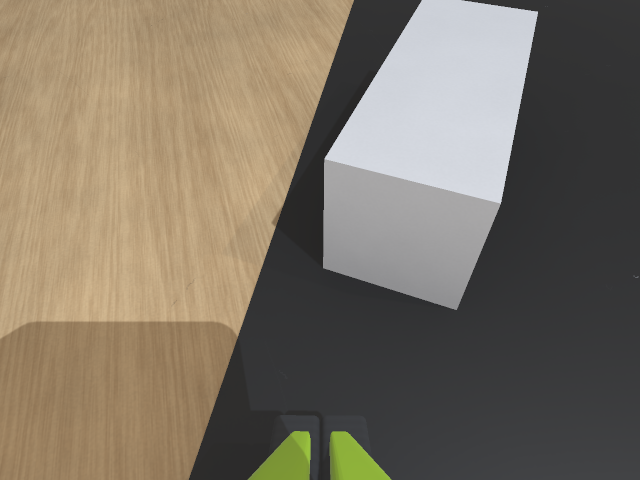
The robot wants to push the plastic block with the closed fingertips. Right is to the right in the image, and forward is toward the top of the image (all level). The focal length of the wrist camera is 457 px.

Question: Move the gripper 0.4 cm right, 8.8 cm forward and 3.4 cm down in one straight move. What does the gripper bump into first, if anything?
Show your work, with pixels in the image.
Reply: Path of the gripper's tip: (320, 452) to (329, 240)
Height above the table: 1.6 cm to -1.8 cm
After 2.7 cm, a finger hits the table at (293, 393).
Answer: The table
